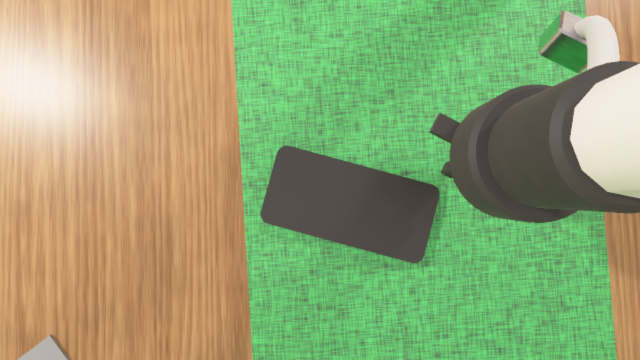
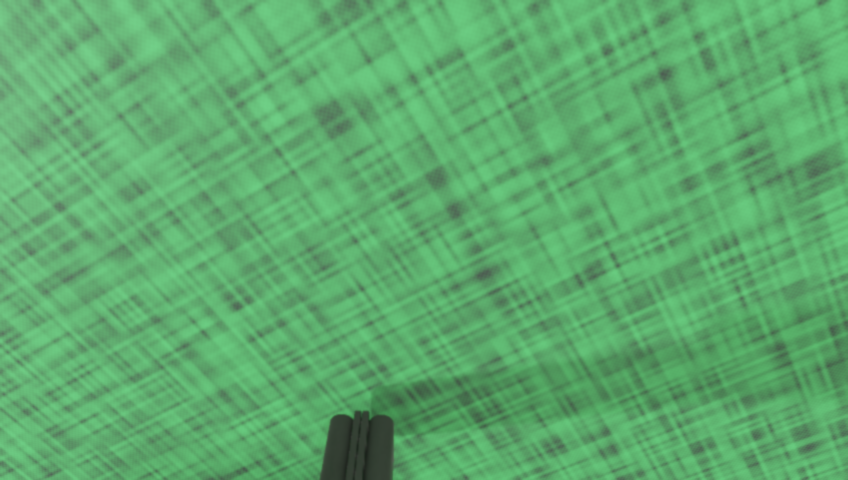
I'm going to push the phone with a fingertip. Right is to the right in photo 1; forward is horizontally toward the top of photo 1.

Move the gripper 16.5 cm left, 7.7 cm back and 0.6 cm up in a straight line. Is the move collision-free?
No.
